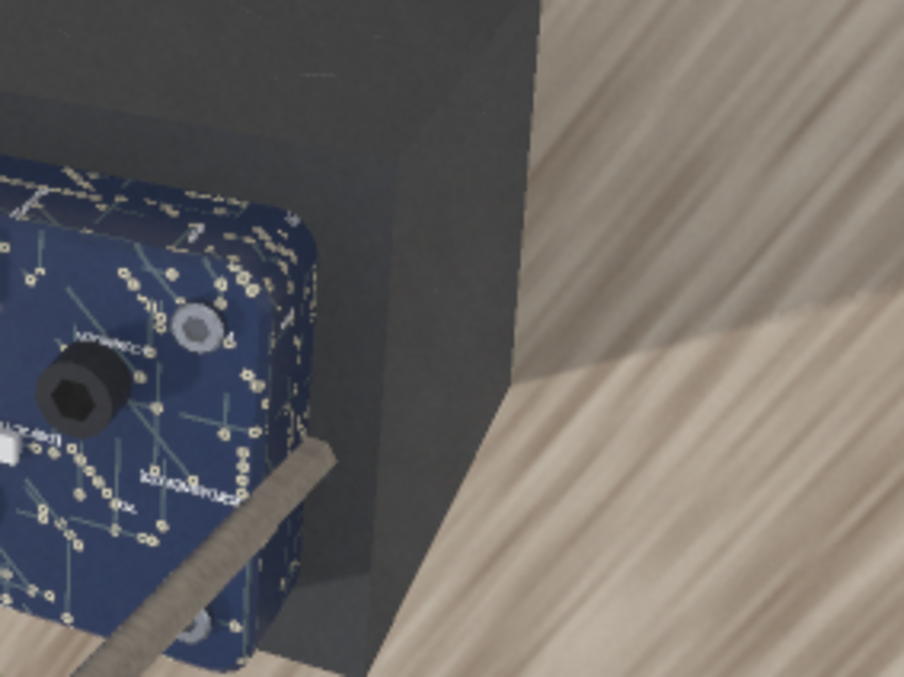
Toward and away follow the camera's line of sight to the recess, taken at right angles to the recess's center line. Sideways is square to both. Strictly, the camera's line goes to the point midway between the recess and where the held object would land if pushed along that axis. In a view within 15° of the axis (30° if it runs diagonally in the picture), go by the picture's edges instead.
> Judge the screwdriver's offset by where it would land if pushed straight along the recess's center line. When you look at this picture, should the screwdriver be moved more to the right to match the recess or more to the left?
left
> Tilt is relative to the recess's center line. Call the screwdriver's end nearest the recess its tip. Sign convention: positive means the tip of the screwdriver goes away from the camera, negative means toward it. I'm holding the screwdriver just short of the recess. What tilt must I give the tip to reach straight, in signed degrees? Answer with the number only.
8
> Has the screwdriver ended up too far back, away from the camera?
No
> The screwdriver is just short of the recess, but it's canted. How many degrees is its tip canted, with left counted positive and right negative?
-6°
